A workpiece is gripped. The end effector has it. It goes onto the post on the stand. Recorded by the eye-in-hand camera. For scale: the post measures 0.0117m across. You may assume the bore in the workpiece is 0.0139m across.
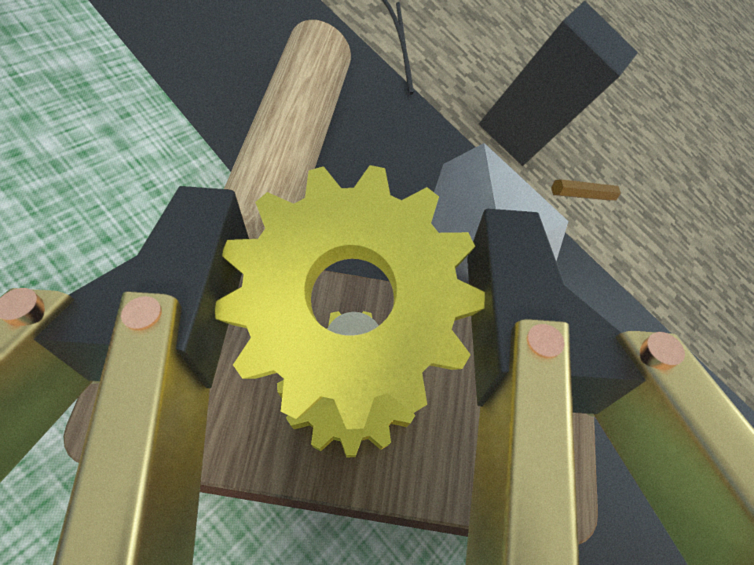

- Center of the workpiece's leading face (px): [352, 298]
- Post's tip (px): [354, 338]
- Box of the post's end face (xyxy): [325, 312, 382, 366]
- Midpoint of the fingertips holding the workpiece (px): [359, 227]
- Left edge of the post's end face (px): [325, 337]
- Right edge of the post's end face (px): [382, 340]
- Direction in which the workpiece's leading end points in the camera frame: [-0.03, 0.18, 0.98]
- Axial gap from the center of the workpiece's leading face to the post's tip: 19.2 mm
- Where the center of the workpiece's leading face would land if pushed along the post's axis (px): [350, 335]
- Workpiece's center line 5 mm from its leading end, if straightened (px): [353, 286]

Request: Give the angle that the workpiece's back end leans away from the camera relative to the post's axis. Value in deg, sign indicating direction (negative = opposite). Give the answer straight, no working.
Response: -13

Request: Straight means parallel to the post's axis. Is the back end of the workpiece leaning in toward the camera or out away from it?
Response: toward

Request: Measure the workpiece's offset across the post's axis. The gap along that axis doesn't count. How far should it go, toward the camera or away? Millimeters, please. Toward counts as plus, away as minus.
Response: +0.7 mm
